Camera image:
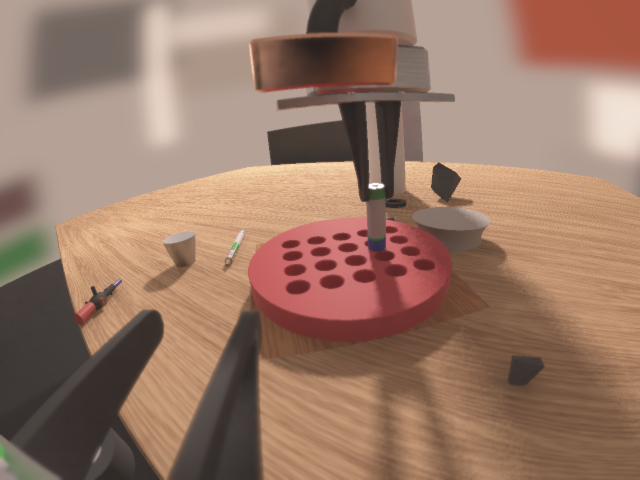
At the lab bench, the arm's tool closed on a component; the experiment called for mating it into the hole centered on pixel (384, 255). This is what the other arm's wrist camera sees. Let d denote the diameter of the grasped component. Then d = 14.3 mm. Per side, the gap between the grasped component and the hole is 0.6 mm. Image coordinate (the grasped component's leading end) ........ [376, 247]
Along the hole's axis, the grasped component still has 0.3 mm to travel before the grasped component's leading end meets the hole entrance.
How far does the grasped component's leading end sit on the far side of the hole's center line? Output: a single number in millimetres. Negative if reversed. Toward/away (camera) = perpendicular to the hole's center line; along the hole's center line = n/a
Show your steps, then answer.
Tip at [376, 247], hole at [384, 255]
Gap along the axis ≈ 0.3 mm
Pushed straight in, it lands at [376, 248]
Its miss has a component of 7.4 px to the far side
Scale that way ≈ 0.6 px/mm
Offset = 7.4 / 0.6 = 12.3 mm
=> 12.3
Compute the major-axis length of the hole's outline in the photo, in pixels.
21 px
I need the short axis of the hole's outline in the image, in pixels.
10 px
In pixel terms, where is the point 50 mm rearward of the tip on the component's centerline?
[375, 185]
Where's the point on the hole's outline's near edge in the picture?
[384, 260]
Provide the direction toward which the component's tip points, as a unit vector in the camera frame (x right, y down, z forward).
[0.11, 0.90, 0.43]
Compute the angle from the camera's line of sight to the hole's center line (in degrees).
62 deg
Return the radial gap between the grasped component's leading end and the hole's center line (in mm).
13.7 mm
